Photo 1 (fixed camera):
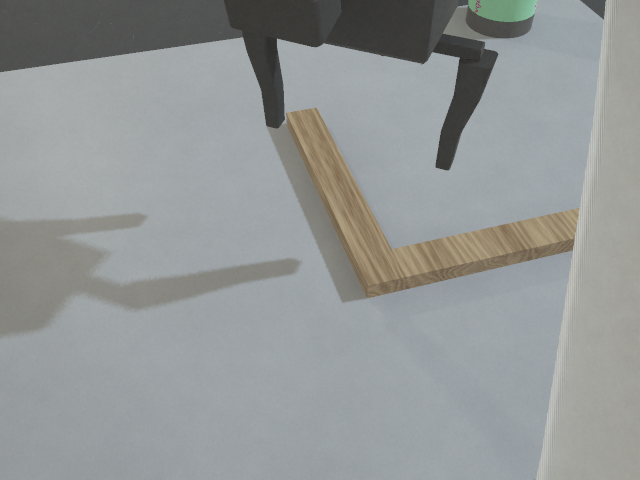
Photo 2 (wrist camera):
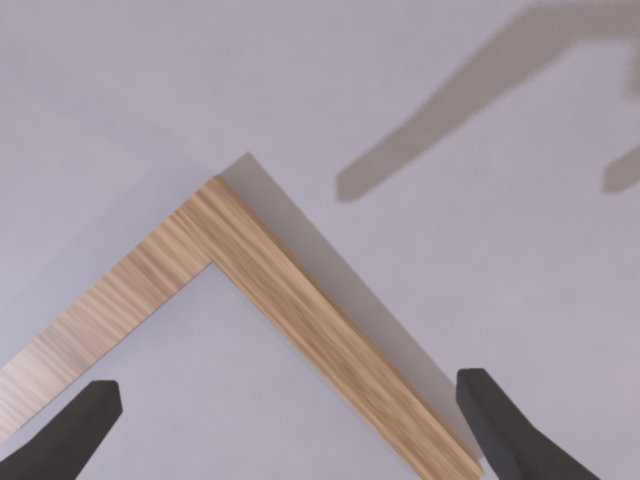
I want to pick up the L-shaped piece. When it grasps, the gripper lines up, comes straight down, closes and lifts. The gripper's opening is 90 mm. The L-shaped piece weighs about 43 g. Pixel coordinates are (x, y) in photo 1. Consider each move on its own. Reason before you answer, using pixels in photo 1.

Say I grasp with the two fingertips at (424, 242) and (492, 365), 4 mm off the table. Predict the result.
Way in: clear.
The fingers overlap it by 7 mm from their tips.
Width at the pads: 21 mm
Once gripped, the pads press on it head-on.
Weight: about 43 g
Center of mass: (409, 213), 40 mm horizontally from the middle of where it's gripped
The pads can hold that.
Answer: It's held firmly, and lifts cleanly.

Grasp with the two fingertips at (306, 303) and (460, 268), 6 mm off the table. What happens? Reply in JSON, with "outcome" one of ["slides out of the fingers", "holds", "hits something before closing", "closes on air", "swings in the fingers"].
Way in: a finger hits the L-shaped piece at (459, 255).
Answer: {"outcome": "hits something before closing"}
